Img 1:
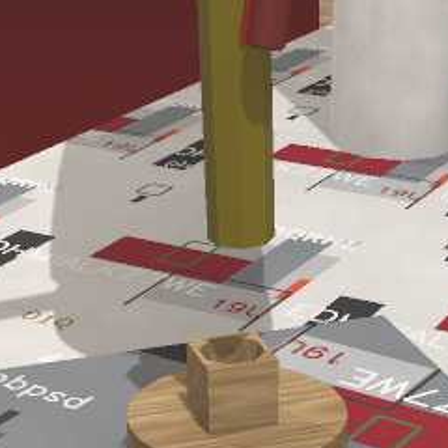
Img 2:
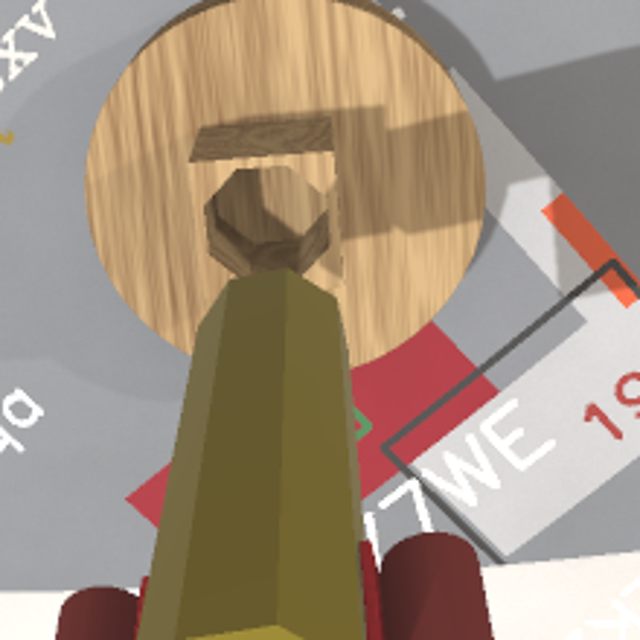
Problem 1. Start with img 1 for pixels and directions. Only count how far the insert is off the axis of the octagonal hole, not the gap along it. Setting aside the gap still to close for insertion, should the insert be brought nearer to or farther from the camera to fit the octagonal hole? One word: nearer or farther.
nearer
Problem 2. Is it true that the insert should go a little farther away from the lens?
No
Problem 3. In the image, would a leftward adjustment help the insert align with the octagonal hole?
Yes
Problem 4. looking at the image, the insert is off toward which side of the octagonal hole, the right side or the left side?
the right side
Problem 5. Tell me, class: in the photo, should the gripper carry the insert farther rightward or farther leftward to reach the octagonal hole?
It should carry it farther leftward.
